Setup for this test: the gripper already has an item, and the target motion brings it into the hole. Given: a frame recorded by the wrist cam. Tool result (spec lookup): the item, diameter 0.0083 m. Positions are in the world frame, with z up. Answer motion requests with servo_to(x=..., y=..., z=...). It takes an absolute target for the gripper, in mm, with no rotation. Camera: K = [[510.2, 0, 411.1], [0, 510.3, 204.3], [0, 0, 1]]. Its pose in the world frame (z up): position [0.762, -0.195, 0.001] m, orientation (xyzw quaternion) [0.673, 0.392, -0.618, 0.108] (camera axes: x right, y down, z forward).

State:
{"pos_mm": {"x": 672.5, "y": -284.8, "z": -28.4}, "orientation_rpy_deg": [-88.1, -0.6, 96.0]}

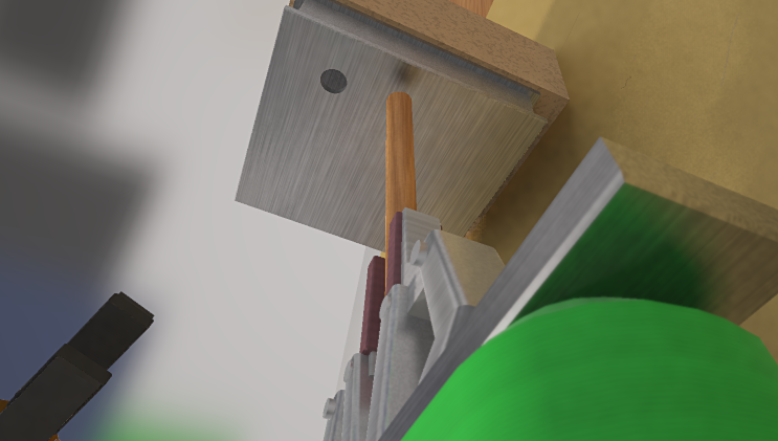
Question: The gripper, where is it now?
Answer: {"x": 672.5, "y": -284.8, "z": -28.4}
